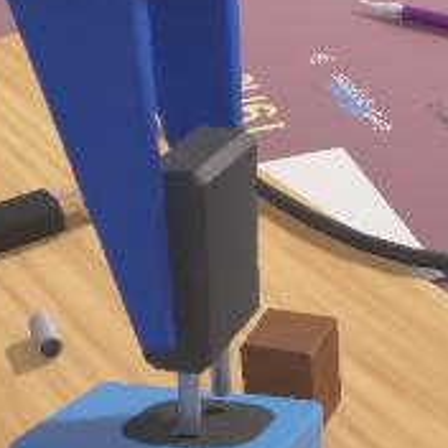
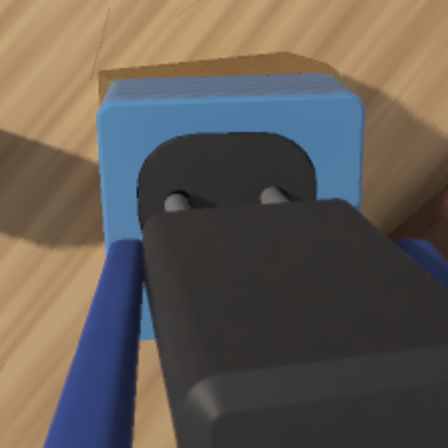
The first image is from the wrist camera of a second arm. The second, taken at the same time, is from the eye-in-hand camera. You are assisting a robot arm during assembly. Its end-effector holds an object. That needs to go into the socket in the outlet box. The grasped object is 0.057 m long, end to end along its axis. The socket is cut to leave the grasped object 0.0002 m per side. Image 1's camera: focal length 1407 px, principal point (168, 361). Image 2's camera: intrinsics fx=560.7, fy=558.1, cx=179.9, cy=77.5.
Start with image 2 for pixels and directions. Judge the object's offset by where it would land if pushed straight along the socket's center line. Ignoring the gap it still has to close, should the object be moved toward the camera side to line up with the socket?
No

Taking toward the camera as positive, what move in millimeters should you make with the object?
-1.4 mm

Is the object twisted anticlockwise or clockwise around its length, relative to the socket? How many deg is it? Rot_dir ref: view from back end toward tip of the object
2° clockwise

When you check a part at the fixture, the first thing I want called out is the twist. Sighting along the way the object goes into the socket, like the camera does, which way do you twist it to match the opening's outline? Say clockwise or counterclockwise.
counterclockwise
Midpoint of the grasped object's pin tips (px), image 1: (206, 412)
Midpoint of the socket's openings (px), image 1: (199, 422)
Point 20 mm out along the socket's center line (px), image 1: (200, 329)
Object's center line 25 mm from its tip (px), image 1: (202, 300)
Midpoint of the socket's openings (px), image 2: (227, 201)
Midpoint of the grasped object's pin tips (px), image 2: (223, 199)
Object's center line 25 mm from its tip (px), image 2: (264, 266)
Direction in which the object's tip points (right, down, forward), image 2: [-0.17, -0.20, 0.96]
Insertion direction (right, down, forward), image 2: [0.00, -0.22, 0.98]
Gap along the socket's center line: 2.1 mm
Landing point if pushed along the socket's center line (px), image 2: (222, 195)
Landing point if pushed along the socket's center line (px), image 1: (206, 422)

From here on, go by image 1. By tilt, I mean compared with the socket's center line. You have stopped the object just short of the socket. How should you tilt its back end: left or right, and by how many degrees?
Right, 2°

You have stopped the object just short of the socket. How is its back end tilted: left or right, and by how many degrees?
Left, 2°
